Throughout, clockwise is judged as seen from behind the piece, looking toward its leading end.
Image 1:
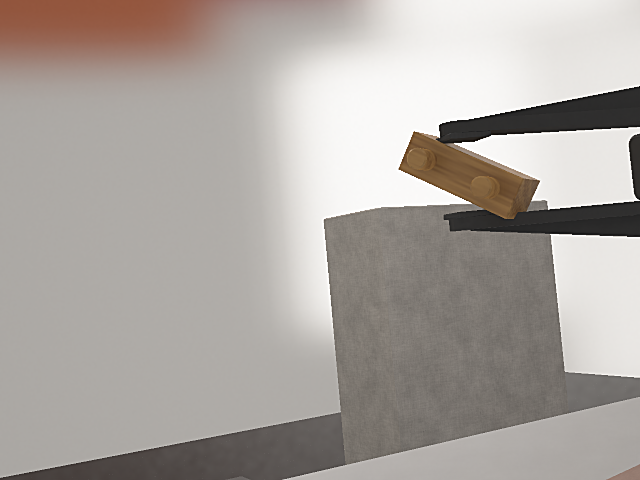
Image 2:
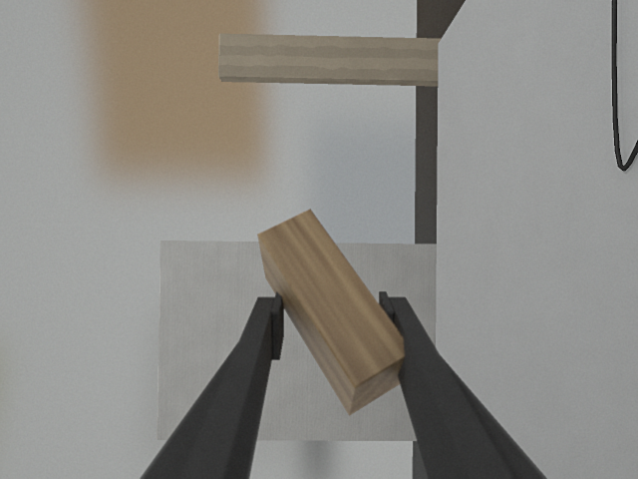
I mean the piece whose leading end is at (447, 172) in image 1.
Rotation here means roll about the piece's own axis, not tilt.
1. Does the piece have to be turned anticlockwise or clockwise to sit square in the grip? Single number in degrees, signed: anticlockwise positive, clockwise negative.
-31

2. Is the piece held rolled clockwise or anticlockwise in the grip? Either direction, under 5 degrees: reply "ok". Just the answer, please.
Anticlockwise
